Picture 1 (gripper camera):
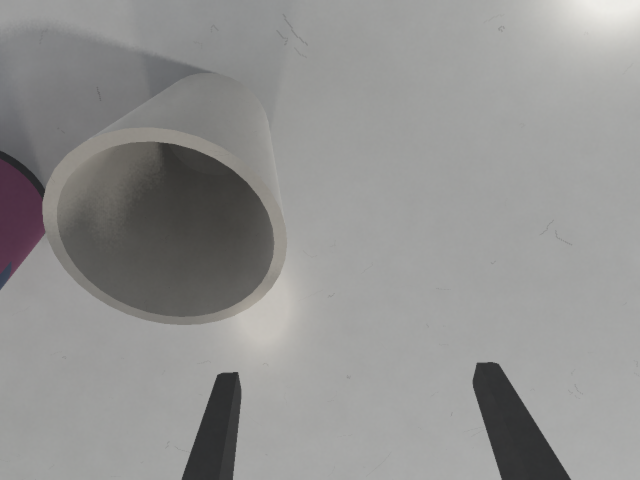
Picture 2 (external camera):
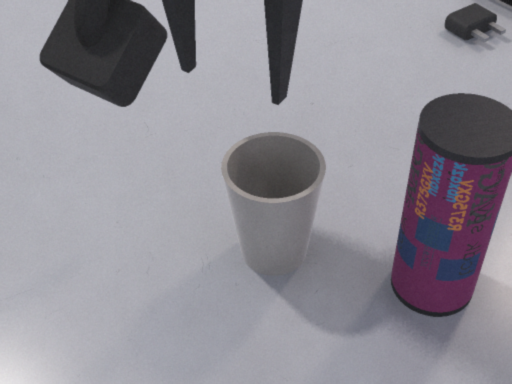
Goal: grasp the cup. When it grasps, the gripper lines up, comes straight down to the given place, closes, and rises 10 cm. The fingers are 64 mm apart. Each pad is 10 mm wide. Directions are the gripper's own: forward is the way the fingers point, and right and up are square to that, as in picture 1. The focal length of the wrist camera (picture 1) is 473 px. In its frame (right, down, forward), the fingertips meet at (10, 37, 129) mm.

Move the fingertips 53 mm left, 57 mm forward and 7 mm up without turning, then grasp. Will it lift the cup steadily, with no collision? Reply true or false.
false

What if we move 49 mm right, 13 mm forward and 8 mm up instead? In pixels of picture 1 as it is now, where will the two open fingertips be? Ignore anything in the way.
(412, 320) and (634, 311)

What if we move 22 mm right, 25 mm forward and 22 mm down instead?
(320, 361) and (506, 353)

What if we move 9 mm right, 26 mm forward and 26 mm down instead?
(281, 367) and (464, 360)

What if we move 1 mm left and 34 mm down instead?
(249, 452) and (452, 444)
